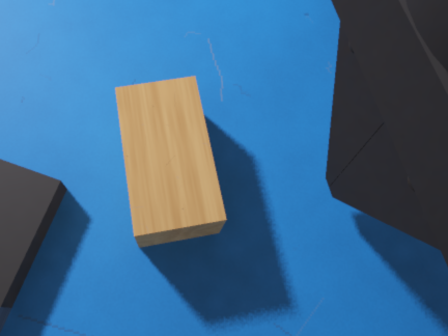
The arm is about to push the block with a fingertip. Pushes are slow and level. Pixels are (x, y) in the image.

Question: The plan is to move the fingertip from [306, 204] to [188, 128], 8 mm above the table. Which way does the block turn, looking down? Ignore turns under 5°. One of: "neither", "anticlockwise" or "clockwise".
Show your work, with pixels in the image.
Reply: In the image, it goes mostly left.
The center of mass is at [167, 160].
The push's line passes above the center of mass.
Pushing left, above the center of mass, turns it counterclockwise.
Answer: anticlockwise
